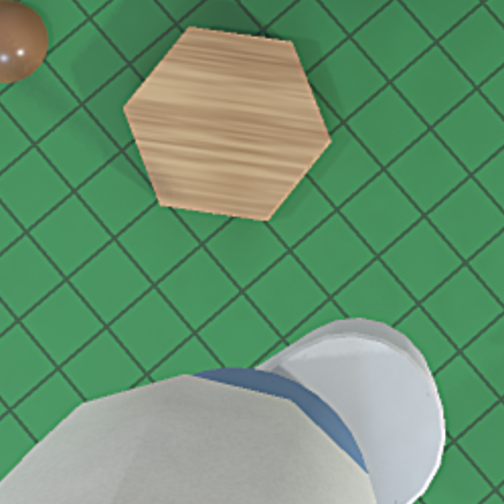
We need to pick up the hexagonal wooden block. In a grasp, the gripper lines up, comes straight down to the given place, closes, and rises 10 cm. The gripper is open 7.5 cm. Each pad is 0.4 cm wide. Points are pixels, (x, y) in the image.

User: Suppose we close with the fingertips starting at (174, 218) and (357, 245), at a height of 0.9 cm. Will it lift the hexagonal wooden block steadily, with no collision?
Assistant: No
